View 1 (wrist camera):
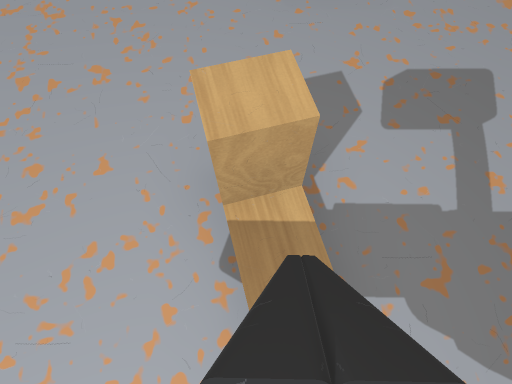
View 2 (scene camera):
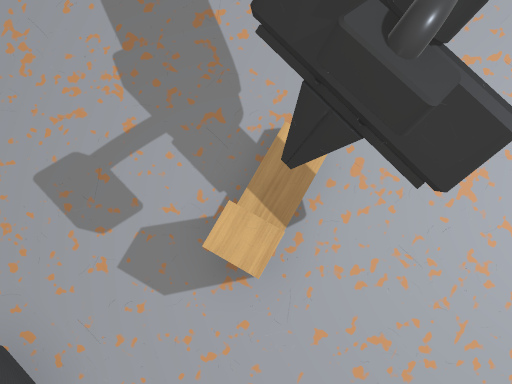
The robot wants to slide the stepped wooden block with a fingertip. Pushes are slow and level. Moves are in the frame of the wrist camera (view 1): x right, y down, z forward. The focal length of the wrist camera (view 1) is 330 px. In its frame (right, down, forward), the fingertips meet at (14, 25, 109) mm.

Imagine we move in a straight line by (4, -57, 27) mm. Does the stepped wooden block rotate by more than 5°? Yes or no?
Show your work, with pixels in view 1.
The push goes from (299, 268) to (301, 114).
In view 1, it goes mostly up.
The center of mass is at (264, 192). Projected to the push's height, it's at (265, 168).
The push's line passes right of the center of mass.
Pushing up, right of the center of mass, turns it counterclockwise.
Answer: Yes

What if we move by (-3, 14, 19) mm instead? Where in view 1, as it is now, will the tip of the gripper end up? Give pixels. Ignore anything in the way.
(285, 292)

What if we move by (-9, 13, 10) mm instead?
(272, 296)

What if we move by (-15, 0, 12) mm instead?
(255, 261)

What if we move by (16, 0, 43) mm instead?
(322, 246)

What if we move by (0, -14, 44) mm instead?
(286, 216)

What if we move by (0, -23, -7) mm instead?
(303, 198)

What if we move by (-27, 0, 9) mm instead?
(221, 262)

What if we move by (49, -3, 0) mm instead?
(449, 258)
